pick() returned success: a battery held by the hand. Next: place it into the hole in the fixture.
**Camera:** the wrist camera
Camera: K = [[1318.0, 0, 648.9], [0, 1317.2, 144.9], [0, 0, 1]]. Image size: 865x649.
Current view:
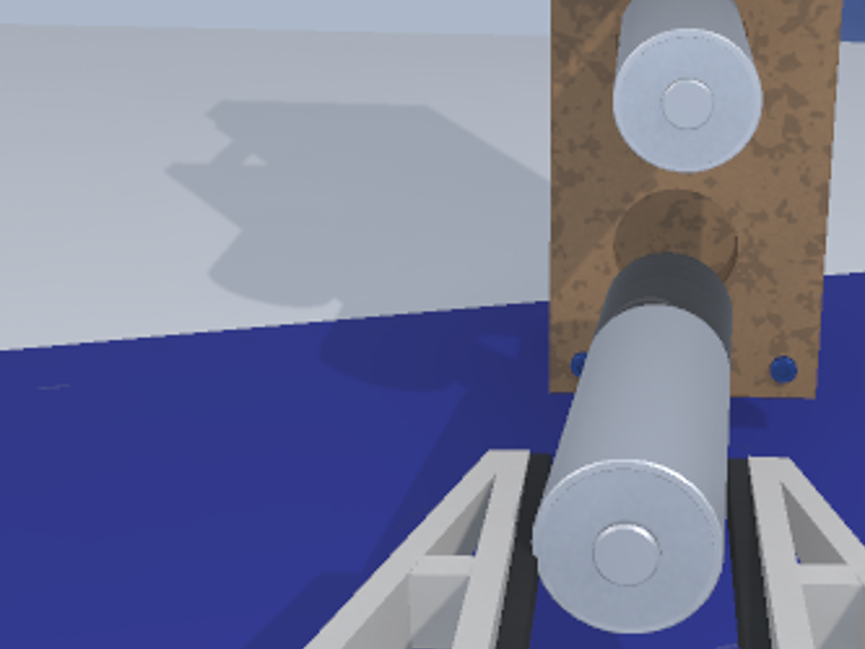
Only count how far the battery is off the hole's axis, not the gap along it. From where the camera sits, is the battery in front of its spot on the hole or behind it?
behind

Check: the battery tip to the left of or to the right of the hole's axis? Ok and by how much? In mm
1.4 mm left

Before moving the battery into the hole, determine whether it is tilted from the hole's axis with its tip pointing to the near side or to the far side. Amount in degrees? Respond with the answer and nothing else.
5° to the far side

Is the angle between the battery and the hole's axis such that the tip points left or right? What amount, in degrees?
4° right

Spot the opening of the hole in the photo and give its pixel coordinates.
(675, 247)

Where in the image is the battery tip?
(668, 312)

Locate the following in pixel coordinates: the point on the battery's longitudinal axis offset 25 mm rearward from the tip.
(656, 382)

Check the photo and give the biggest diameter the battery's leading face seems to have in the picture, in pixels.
128

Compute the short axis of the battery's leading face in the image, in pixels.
120

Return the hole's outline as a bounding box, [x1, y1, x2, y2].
[613, 189, 737, 304]

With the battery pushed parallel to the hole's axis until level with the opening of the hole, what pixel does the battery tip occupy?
(667, 268)

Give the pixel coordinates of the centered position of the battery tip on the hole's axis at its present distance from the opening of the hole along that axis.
(677, 290)

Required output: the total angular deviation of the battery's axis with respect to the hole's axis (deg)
6
